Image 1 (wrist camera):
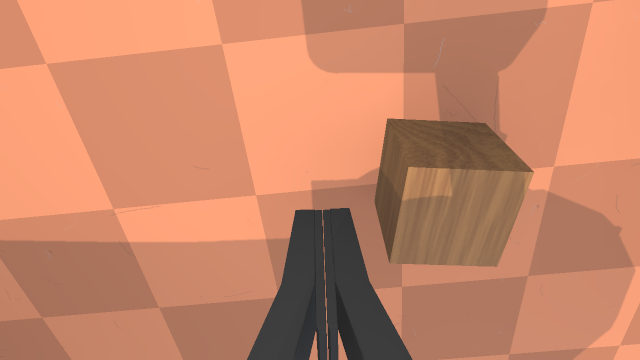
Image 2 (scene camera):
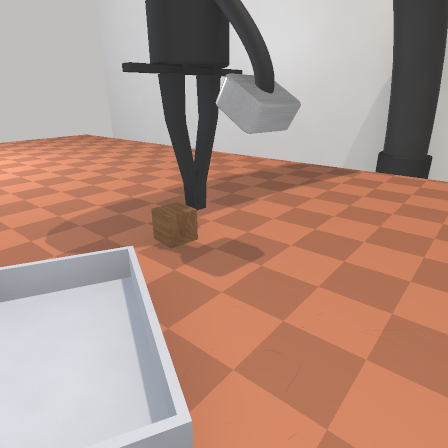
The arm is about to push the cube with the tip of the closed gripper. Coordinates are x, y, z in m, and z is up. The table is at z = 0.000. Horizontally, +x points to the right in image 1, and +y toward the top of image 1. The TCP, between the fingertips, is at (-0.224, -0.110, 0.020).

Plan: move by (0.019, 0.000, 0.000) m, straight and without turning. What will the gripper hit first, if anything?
The cube

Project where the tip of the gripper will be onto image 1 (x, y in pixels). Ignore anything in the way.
(391, 229)
